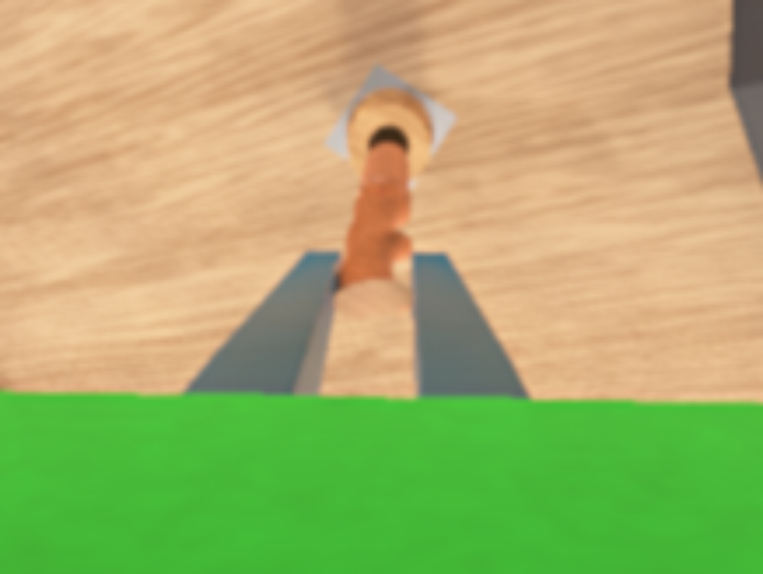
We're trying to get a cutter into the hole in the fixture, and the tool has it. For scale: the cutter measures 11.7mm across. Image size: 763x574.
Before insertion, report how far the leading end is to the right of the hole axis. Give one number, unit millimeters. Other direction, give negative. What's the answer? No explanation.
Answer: 0
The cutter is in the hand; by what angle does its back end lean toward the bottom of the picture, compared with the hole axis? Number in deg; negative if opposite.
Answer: 0.0
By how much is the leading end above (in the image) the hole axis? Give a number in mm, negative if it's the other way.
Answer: 0
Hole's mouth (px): [388, 145]
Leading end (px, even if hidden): [387, 164]
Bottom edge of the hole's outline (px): [388, 167]
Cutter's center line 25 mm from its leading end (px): [385, 180]
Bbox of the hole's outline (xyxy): [367, 124, 410, 167]
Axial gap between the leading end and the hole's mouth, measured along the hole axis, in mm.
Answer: Can't tell exactly when looking along the axis: about 26 to 56 mm. A side view would settle it.
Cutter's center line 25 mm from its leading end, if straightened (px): [385, 180]
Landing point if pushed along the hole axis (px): [388, 146]
